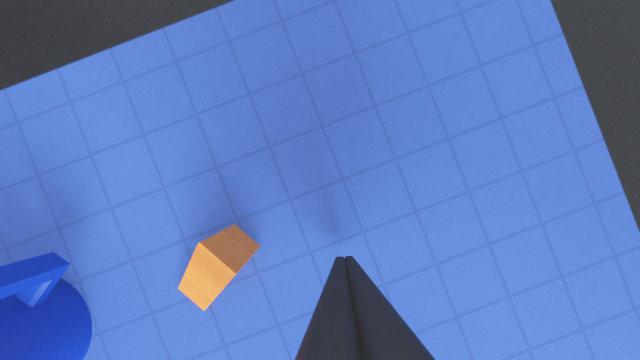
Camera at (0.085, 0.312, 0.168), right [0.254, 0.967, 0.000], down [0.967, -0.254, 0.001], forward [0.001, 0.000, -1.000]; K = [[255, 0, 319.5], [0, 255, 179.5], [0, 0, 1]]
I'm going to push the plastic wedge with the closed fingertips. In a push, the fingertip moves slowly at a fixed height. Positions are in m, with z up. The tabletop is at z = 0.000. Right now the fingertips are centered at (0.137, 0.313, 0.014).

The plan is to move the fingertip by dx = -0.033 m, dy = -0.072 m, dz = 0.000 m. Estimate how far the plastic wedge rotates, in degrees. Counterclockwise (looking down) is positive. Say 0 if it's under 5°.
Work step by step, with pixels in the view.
The push goes from (344, 261) to (215, 239).
In the view, it goes mostly left.
The center of mass is at (218, 265).
The push's line passes above the center of mass.
Pushing left, above the center of mass, turns it counterclockwise.
Answer: 49

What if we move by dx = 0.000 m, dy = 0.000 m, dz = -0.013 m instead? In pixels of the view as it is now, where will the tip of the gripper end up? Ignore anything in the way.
(342, 255)

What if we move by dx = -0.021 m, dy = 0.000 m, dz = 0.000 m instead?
(335, 227)
